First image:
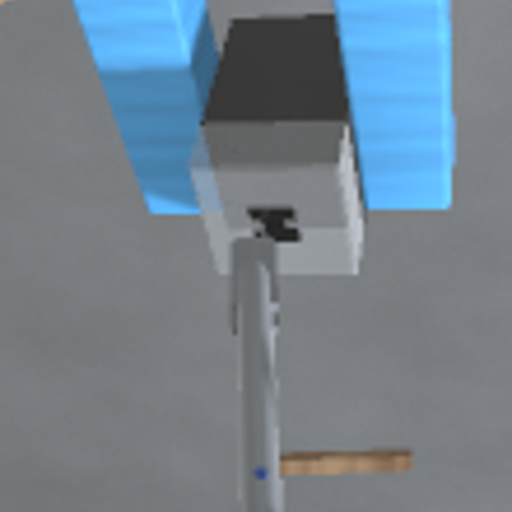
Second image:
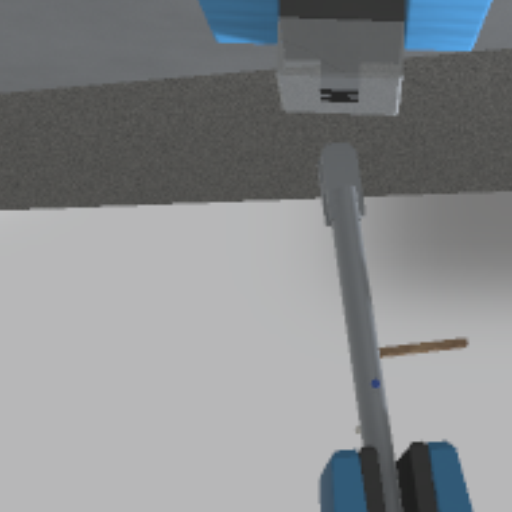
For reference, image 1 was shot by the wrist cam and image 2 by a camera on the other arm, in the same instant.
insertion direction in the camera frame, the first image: [0.15, -0.69, 0.71]
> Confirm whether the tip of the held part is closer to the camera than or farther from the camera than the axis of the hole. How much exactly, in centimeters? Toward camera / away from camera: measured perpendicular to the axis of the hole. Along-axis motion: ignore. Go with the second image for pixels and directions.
0.42 cm closer
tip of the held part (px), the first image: (252, 246)
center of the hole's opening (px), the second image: (339, 96)
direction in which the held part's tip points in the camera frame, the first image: [-0.03, -0.67, 0.74]
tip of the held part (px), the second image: (334, 146)
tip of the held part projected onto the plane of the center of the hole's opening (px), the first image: (265, 190)
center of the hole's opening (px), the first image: (274, 224)
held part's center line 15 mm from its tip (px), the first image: (257, 380)
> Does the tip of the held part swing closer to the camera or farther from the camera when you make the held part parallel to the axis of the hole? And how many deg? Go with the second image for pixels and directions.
1 degree closer
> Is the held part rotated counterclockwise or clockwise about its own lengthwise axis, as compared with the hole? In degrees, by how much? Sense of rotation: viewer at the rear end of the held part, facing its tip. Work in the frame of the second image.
Hard to tell from this view: probably between 16 degrees clockwise and 19 degrees counterclockwise. A closer look or another angle would help.
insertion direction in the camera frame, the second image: [0.05, -0.98, 0.18]
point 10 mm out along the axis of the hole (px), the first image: (257, 305)
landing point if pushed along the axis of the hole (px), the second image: (337, 83)
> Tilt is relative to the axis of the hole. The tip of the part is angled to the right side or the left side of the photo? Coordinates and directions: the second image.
It is angled to the left side.
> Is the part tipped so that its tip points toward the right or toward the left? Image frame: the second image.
Its tip points toward the left.
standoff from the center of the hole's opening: 0.71 cm
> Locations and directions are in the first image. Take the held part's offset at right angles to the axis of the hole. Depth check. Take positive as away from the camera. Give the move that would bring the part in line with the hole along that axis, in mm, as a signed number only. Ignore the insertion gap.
+4.0
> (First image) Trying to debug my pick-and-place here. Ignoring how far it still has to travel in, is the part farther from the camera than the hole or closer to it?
Closer
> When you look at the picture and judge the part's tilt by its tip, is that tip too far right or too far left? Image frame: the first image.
The tip is too far left.
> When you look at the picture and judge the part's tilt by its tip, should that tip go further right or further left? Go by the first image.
The tip should go further right.
